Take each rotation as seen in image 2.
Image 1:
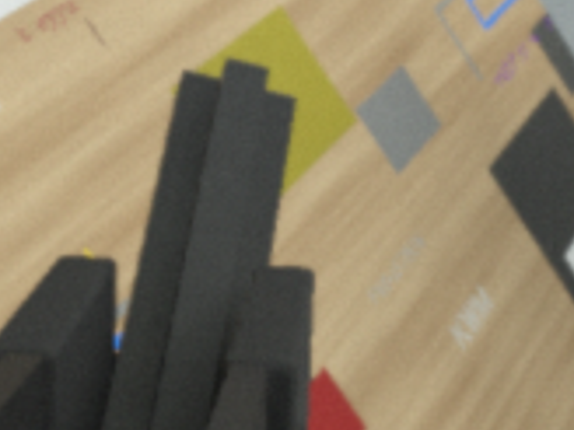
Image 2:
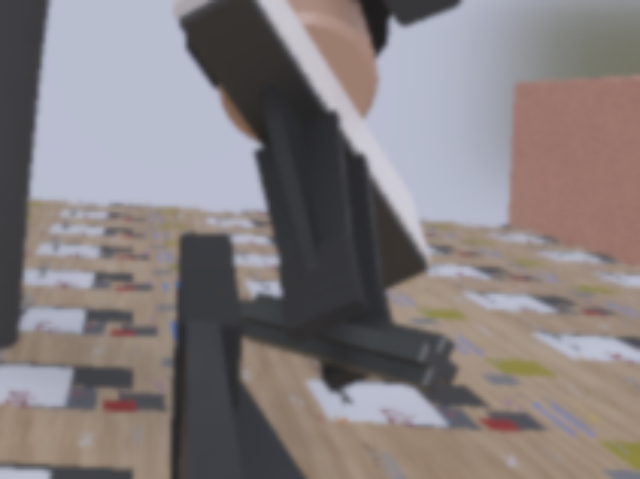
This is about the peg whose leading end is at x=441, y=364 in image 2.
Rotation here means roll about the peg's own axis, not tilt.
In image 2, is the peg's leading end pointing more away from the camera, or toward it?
Toward

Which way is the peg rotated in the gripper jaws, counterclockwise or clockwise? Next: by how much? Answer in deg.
Counterclockwise, 15°

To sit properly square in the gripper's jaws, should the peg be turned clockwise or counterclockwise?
Clockwise
